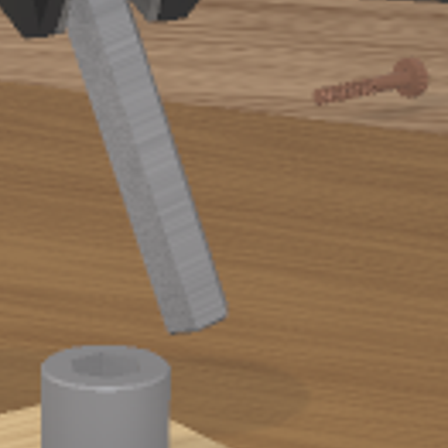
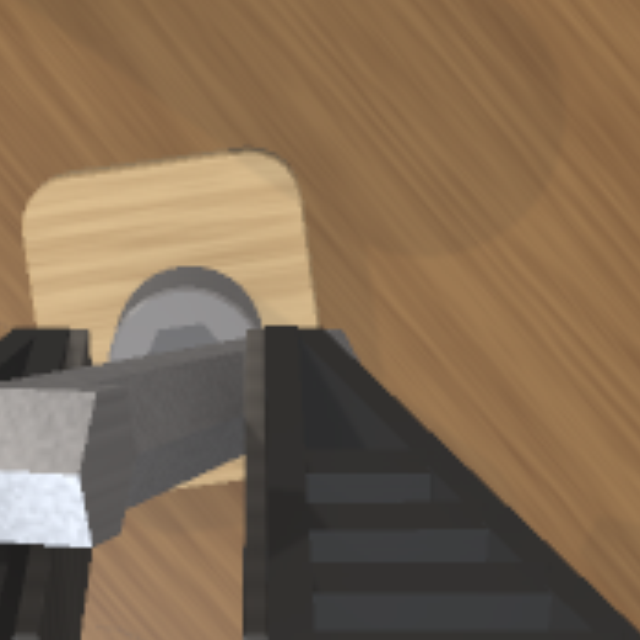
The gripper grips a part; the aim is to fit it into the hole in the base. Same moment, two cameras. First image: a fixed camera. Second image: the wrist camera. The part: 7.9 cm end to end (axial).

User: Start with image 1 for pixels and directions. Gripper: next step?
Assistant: Swing the part's back end 18° right and 2° toward the camera, pivoting on its tip. Twist it 8° counterclockwise, as seen from its back end. Move the part 11.4 mm left and 6.9 mm toward the camera. Then push it straight in.

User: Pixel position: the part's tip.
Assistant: (198, 322)

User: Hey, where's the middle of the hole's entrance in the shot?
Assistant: (105, 365)

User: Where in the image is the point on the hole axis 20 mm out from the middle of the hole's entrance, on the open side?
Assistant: (106, 209)

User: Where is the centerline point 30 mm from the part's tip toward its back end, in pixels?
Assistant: (125, 97)

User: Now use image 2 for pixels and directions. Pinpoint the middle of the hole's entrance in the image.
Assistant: (186, 366)

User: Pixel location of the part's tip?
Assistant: (320, 368)

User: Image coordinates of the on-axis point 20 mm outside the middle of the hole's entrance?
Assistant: (180, 423)

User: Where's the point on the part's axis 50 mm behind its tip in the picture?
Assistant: (169, 415)

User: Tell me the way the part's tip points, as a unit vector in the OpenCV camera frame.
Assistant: [0.26, 0.10, 0.96]

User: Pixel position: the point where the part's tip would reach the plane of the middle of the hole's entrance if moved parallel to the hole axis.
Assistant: (318, 359)

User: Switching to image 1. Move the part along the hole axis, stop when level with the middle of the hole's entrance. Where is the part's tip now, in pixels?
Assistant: (198, 347)
